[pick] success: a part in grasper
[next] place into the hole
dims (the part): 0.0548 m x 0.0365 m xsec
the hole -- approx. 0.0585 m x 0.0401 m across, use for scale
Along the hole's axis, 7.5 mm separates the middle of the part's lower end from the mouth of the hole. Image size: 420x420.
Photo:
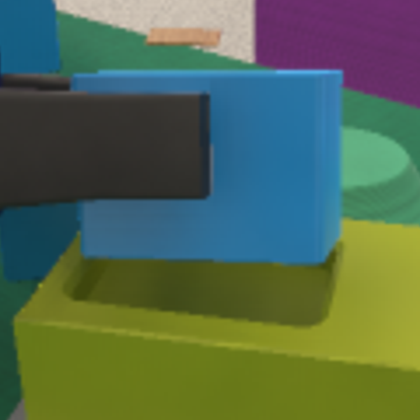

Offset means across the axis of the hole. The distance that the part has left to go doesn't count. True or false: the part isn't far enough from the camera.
True
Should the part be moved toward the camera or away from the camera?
away from the camera
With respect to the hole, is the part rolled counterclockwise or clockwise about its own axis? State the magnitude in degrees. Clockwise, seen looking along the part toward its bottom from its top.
0°
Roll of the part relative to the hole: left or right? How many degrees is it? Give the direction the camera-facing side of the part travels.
0°
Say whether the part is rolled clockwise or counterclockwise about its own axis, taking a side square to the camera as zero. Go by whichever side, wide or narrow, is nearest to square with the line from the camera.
clockwise
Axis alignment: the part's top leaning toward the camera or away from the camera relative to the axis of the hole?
away
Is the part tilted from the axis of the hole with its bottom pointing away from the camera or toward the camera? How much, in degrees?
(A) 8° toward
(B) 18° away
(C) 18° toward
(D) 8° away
C
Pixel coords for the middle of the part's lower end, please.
[217, 245]
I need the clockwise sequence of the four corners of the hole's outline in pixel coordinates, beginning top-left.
[118, 217], [339, 240], [316, 324], [64, 294]
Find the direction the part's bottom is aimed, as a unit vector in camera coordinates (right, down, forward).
[0.01, 0.97, 0.24]
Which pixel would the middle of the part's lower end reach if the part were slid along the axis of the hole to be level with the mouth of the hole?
[217, 273]
